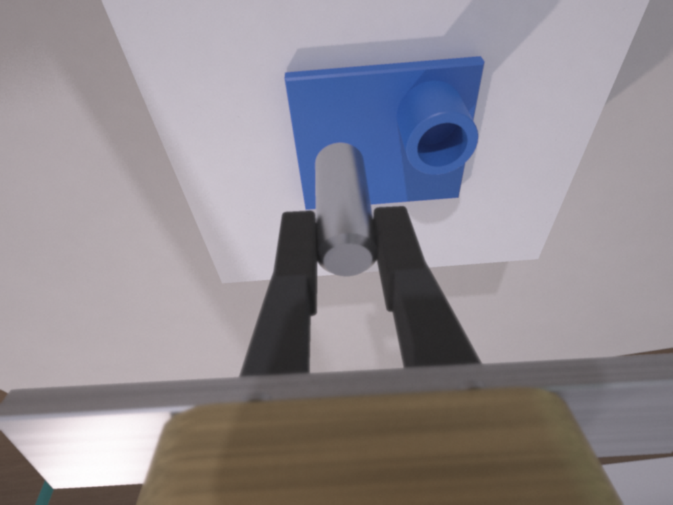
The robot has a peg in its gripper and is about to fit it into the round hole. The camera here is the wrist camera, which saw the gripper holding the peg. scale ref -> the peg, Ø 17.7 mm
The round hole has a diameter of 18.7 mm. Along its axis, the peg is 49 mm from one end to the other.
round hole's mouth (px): (442, 145)
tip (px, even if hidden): (339, 161)
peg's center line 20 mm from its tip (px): (342, 195)
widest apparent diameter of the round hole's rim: 53 px
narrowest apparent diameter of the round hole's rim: 41 px
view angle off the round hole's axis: 36°
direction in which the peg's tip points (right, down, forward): [-0.05, -0.72, 0.69]
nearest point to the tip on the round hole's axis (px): (446, 154)
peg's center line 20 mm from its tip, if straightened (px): (342, 195)
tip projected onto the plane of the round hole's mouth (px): (338, 151)
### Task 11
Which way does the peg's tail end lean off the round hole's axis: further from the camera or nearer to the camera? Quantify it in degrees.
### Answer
0°
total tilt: 0°
